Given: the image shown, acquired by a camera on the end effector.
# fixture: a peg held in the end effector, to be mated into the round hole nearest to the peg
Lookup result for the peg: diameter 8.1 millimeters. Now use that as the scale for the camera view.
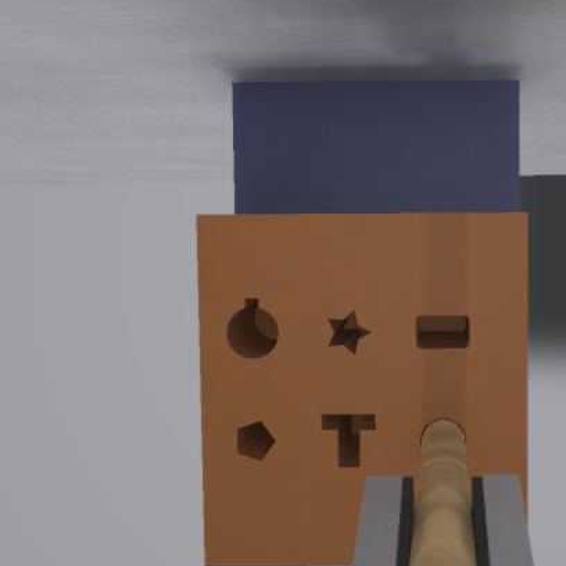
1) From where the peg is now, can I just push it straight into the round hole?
Yes. It's lined up and straight, so push it straight in.
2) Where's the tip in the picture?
[443, 440]
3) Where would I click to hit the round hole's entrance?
[443, 440]
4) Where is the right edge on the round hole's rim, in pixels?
[465, 440]
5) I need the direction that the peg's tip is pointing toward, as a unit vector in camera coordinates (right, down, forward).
[0.02, -0.05, 1.00]
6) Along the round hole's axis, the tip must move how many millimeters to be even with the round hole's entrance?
1 mm
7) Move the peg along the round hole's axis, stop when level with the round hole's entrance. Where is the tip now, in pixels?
[443, 439]
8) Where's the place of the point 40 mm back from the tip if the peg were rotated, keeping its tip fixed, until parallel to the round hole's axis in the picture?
[444, 529]
